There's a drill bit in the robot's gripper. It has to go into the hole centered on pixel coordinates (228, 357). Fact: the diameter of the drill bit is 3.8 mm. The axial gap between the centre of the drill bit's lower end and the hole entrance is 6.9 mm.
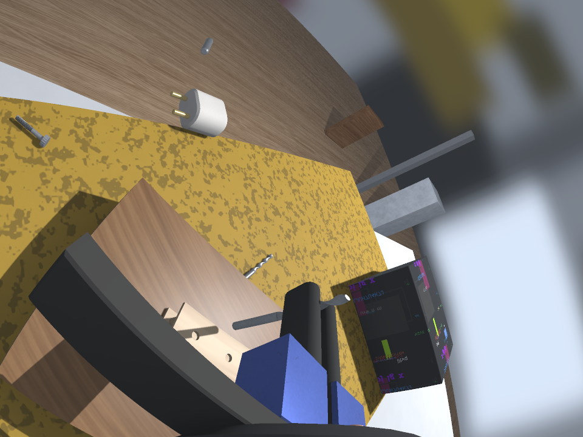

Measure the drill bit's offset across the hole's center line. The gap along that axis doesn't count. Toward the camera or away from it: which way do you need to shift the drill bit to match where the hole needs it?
Toward

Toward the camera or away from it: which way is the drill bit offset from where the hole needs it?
Away

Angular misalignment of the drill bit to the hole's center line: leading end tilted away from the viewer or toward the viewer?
Toward

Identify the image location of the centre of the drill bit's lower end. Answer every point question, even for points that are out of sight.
(234,326)

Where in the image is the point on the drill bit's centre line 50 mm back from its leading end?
(329,302)

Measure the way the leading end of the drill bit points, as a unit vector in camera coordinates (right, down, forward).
[-0.80, 0.37, 0.48]

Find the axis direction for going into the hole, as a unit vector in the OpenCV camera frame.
[-0.78, 0.37, 0.51]

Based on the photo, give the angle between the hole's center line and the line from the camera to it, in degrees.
41 degrees

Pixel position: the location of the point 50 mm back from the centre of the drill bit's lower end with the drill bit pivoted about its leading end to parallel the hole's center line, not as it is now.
(327,303)

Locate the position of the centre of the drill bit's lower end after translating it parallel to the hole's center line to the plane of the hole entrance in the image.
(224,328)
